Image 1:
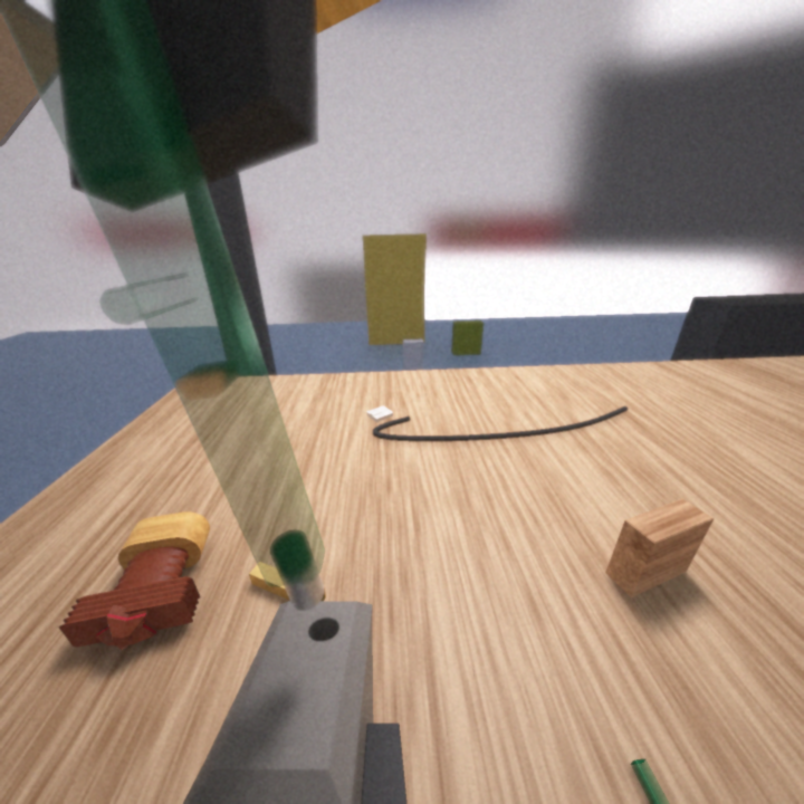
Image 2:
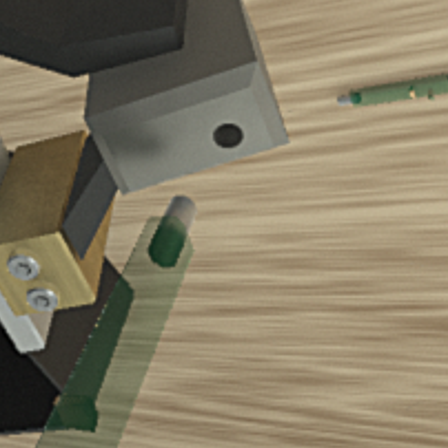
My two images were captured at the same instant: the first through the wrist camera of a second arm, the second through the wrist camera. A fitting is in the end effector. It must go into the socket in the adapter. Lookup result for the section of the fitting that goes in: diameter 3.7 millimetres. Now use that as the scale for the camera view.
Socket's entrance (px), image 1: x=323, y=628
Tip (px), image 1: x=308, y=595
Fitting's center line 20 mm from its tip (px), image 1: x=251, y=450
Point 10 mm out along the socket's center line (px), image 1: x=322, y=561
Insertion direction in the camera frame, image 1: [0.00, 0.99, 0.12]
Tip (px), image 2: x=183, y=206
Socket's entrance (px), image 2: x=228, y=136
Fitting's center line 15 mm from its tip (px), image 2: x=141, y=301
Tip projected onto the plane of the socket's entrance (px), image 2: x=179, y=152
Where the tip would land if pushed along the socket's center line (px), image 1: x=310, y=677
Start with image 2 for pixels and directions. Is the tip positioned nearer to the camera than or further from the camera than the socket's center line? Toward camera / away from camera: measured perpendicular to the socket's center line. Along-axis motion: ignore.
Further
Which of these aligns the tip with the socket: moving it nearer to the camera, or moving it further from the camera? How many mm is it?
Nearer, 1.8 mm
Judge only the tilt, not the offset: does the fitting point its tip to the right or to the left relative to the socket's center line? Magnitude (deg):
Right, 20.8°
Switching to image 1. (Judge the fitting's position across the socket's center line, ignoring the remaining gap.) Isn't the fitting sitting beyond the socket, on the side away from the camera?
No
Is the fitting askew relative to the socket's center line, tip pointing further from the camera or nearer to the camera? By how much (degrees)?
Further, 17.2°
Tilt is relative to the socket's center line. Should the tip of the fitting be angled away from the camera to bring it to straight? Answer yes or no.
no
